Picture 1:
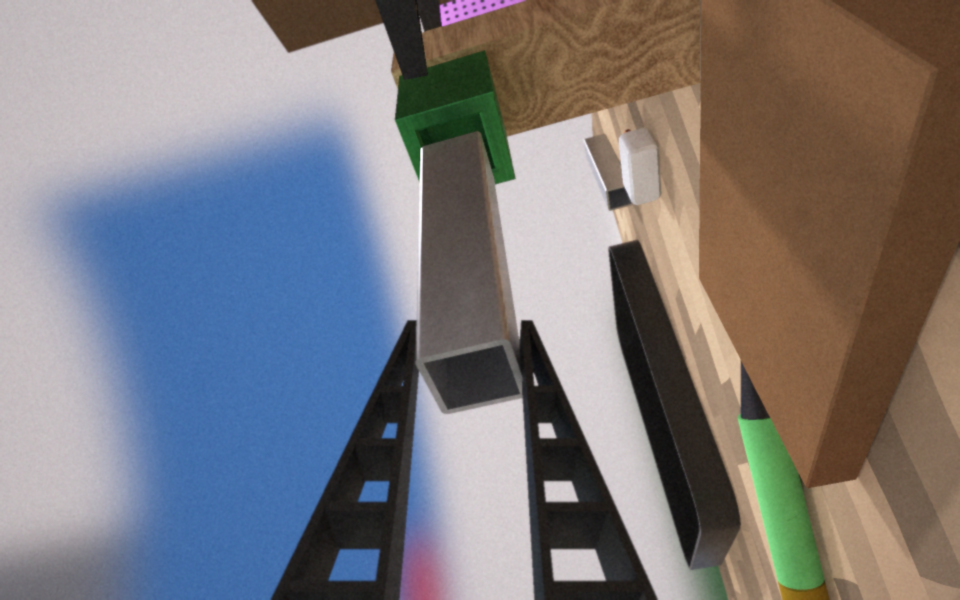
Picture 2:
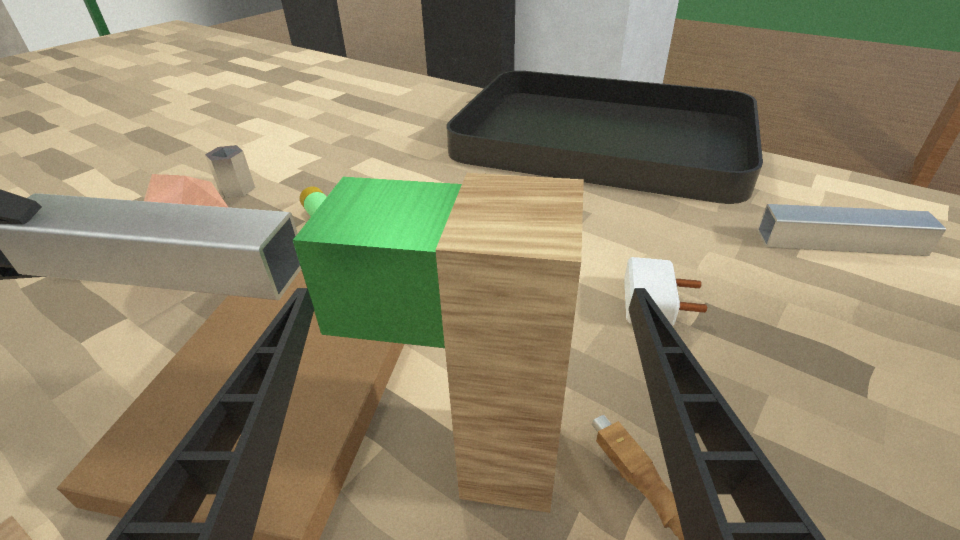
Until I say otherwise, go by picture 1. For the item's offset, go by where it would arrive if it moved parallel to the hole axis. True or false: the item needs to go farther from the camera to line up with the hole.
True
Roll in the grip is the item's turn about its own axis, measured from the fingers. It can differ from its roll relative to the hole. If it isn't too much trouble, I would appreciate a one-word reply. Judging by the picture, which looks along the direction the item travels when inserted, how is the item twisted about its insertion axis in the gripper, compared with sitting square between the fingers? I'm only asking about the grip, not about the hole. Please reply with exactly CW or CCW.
CCW
